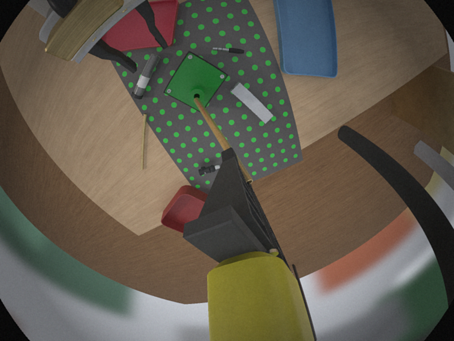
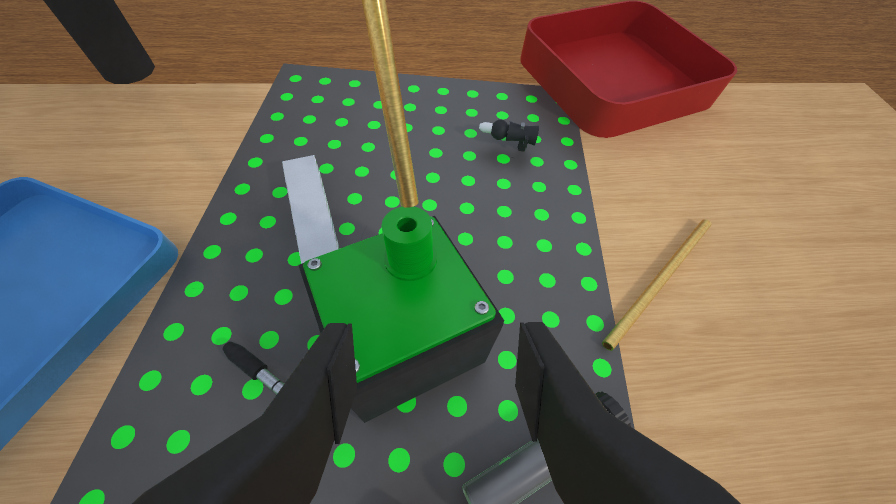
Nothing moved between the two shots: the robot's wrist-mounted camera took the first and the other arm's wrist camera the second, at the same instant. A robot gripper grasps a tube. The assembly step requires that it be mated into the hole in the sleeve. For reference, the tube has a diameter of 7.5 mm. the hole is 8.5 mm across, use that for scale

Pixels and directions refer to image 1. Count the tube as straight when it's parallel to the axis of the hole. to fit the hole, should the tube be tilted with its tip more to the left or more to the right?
right
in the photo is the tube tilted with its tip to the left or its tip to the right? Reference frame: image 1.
left
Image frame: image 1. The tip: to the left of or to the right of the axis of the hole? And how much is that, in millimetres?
Left, 0.7 mm
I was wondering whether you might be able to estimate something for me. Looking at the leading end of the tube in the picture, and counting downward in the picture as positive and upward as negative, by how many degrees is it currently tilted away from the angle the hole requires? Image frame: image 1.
-15°
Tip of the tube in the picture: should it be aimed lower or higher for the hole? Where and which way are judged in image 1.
lower
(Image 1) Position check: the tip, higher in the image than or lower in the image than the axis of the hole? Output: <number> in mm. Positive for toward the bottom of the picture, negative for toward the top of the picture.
2.7
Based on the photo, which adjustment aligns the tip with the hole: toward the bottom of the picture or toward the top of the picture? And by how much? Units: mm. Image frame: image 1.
Up, 2.7 mm
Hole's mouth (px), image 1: [196, 96]
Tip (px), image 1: [196, 100]
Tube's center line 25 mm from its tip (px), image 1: [202, 108]
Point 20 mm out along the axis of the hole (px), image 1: [196, 99]
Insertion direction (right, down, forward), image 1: [-0.16, -0.60, 0.78]
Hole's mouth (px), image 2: [406, 223]
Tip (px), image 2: [409, 203]
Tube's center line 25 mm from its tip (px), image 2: [399, 143]
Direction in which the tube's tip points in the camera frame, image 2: [0.11, 0.83, 0.54]
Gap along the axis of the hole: 10.2 mm
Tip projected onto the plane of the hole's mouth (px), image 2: [411, 220]
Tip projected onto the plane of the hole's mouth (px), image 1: [196, 98]
